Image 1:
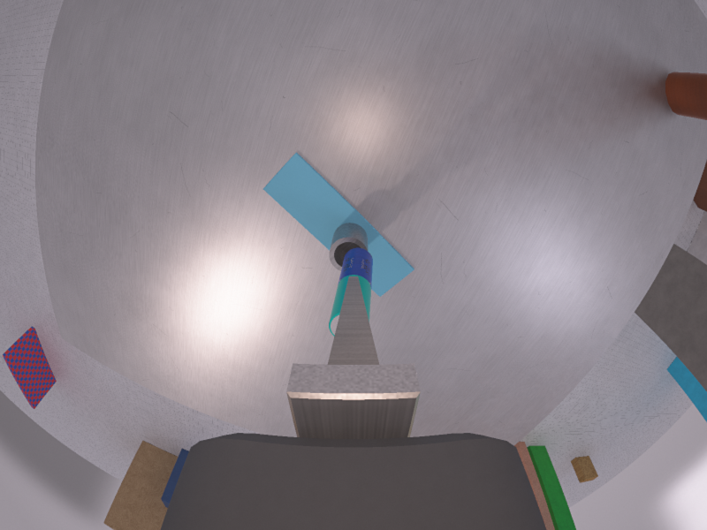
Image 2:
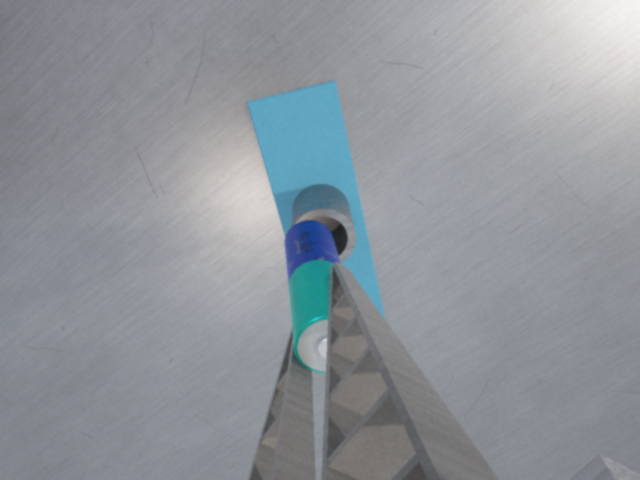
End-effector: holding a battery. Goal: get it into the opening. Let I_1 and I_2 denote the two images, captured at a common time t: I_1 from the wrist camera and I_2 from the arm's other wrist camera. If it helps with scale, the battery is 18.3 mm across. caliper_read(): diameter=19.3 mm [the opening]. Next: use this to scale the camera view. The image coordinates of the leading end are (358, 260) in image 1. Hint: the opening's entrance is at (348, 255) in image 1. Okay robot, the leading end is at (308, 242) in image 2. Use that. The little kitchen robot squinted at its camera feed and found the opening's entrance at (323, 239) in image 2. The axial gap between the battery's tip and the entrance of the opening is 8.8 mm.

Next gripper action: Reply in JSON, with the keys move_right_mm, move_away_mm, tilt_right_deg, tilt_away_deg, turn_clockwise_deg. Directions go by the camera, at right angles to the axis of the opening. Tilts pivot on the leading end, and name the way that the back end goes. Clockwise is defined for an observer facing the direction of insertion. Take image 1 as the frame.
{"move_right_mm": -6.5, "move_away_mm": 0.9, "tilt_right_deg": 3, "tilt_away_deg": -3, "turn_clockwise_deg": 0}
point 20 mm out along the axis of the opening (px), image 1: (347, 269)
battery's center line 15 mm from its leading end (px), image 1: (356, 272)
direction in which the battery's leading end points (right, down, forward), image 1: [0.08, -0.48, 0.88]
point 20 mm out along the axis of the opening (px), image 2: (325, 262)
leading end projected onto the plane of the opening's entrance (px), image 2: (308, 232)
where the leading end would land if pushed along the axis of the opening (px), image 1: (358, 254)

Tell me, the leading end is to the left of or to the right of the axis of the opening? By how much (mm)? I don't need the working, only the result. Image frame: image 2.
left, 6 mm
